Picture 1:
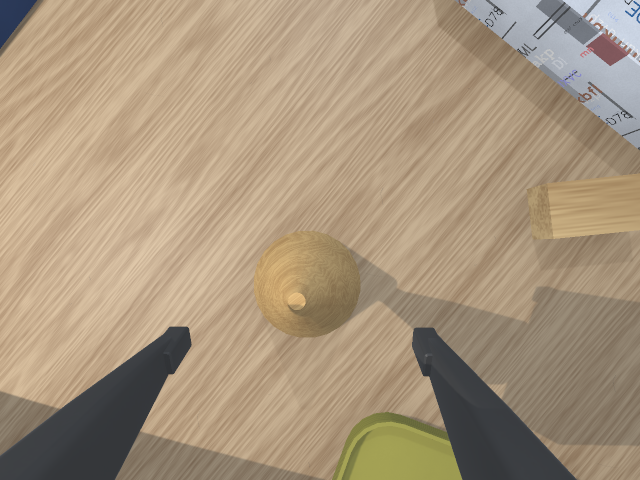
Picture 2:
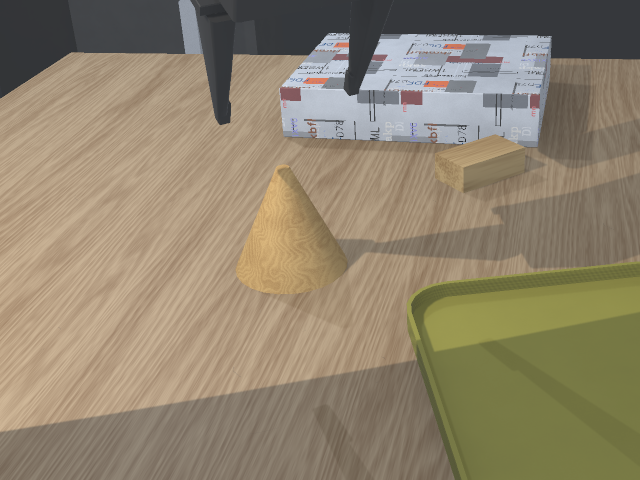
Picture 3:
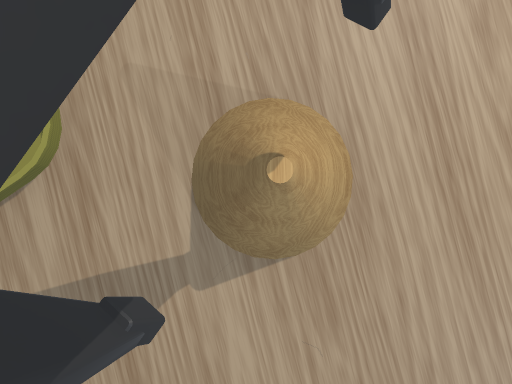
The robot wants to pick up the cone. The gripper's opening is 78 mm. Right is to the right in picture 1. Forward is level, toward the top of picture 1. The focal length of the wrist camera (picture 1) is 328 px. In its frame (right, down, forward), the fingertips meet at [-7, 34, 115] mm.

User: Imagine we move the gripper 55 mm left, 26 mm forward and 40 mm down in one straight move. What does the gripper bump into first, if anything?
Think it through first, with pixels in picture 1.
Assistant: Path of the gripper's tip: [300, 336] to [193, 259]
Height above the table: 113 mm to 72 mm
Nothing is in the way.
Answer: Nothing

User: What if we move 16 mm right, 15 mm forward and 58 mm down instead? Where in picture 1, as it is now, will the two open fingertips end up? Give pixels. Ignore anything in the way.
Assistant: [266, 277] and [415, 277]

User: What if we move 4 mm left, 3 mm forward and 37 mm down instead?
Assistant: [215, 307] and [382, 308]

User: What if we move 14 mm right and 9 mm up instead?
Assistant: [221, 343] and [462, 345]

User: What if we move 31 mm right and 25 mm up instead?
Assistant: [264, 361] and [550, 363]
